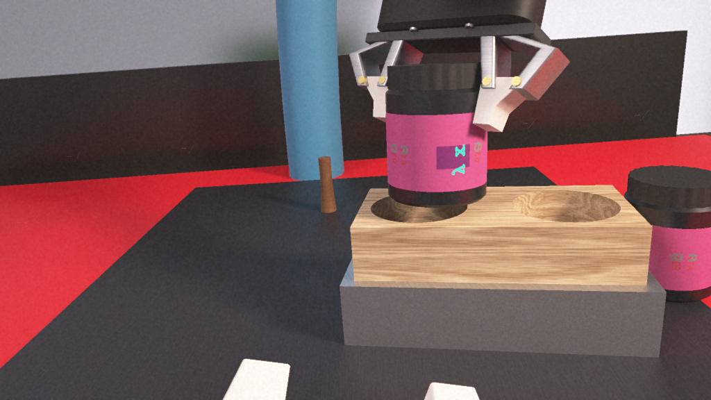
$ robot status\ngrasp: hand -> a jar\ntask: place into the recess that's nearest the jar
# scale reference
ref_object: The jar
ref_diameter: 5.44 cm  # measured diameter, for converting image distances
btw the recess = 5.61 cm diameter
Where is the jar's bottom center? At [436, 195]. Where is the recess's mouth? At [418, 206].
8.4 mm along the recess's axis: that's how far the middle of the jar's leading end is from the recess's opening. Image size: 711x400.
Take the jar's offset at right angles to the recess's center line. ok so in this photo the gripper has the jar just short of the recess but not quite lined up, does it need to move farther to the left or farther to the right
farther to the left
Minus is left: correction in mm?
-10.5 mm
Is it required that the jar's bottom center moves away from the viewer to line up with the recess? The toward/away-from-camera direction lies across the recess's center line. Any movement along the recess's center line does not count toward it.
Yes
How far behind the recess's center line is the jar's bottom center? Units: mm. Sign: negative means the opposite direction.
-7.1
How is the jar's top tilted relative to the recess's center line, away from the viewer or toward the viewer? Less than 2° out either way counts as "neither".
Away
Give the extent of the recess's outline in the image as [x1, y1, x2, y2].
[370, 192, 467, 222]
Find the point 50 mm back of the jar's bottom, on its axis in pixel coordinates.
[436, 105]
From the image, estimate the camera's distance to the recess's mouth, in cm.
31.3 cm
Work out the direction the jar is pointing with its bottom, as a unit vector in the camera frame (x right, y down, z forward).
[0.04, 0.97, 0.25]
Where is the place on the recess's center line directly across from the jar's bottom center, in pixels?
[418, 192]
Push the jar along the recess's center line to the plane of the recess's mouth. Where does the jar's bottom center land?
[437, 209]
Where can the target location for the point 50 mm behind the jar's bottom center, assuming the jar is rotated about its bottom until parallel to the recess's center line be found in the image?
[434, 106]
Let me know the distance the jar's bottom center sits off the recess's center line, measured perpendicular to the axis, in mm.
12.6 mm
